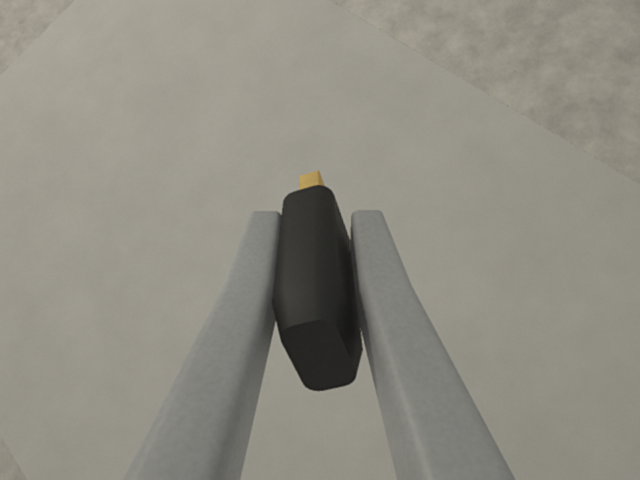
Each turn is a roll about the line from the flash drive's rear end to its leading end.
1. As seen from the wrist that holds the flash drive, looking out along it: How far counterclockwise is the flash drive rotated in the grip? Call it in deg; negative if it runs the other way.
18
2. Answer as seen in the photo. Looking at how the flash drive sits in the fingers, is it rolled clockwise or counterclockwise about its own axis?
counterclockwise
